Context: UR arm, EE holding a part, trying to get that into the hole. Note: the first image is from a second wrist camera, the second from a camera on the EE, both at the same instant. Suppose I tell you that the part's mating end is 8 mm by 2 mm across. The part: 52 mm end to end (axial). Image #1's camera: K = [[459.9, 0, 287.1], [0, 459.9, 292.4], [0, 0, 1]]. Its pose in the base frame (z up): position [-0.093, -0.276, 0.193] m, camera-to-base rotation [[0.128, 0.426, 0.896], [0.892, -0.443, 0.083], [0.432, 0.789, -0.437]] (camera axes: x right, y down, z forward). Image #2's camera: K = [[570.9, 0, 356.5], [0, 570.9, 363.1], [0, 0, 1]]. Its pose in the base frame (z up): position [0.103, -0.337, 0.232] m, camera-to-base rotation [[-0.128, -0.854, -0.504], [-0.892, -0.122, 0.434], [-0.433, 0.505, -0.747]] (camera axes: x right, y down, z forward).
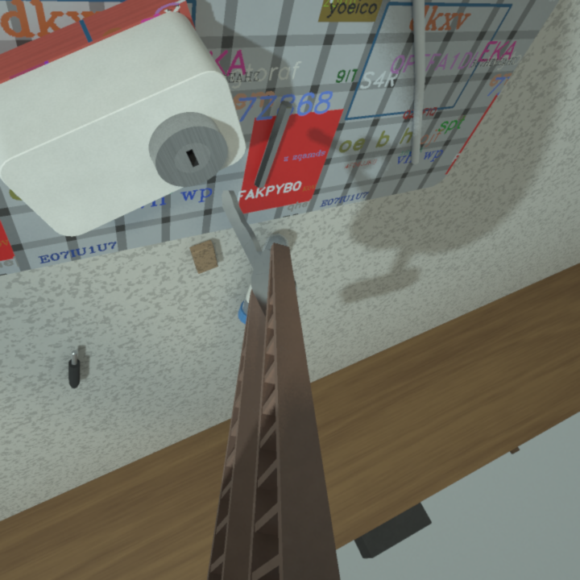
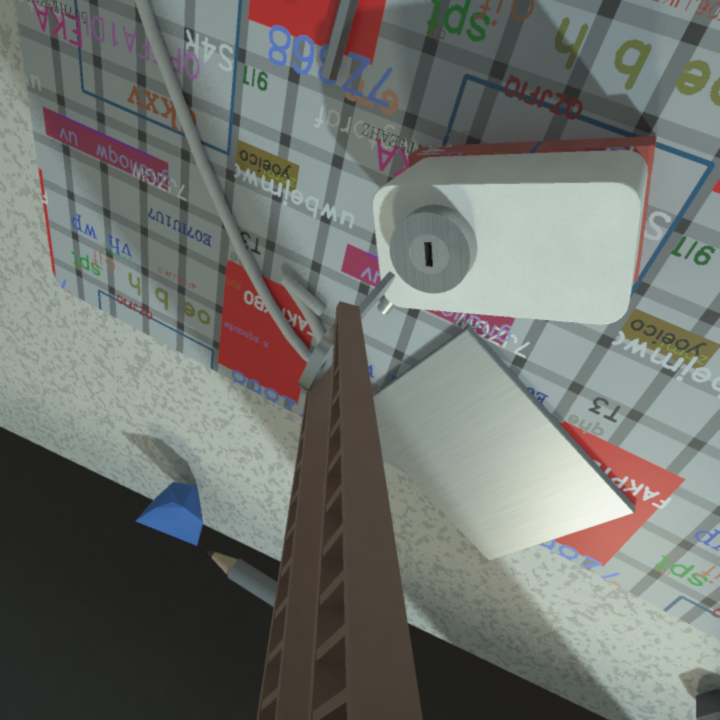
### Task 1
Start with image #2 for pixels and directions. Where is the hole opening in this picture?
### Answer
(428, 254)

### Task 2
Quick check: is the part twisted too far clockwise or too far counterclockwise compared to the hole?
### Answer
clockwise

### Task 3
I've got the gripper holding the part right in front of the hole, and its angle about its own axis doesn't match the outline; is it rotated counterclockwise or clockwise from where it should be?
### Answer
It's rotated 32° clockwise from where it should be.

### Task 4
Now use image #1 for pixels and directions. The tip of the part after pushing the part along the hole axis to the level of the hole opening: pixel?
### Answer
(203, 153)

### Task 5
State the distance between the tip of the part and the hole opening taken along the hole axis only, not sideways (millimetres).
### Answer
21

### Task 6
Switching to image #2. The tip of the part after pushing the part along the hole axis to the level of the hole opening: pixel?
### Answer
(415, 253)

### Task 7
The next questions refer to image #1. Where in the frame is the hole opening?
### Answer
(192, 158)

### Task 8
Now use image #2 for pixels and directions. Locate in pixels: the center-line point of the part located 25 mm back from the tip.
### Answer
(356, 317)

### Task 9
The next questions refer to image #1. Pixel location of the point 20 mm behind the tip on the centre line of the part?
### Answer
(245, 233)

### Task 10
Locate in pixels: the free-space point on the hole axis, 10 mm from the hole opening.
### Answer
(201, 176)

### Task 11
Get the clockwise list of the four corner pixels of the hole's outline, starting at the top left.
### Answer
(185, 151), (192, 148), (199, 164), (193, 167)

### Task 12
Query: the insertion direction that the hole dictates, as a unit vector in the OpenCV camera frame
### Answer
[-0.43, -0.79, 0.44]

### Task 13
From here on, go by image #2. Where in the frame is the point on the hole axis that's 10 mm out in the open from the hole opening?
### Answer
(417, 265)

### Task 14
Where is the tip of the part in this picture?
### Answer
(390, 278)

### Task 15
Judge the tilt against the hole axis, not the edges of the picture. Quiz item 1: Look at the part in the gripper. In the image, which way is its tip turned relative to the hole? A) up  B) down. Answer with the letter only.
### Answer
A

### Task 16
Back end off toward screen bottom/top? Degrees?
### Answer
Toward screen bottom, 2°

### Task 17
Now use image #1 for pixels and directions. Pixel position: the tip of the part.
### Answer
(225, 193)
